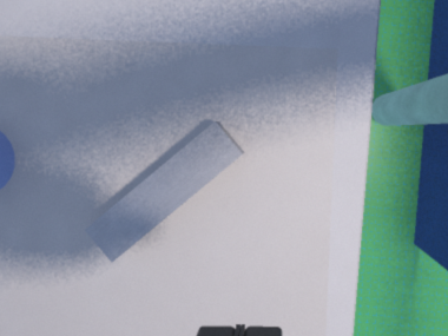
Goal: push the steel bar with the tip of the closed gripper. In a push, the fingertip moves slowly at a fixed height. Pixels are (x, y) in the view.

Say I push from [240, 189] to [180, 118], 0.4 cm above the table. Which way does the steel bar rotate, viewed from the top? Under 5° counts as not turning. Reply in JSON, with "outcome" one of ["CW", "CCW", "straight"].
{"outcome": "CCW"}
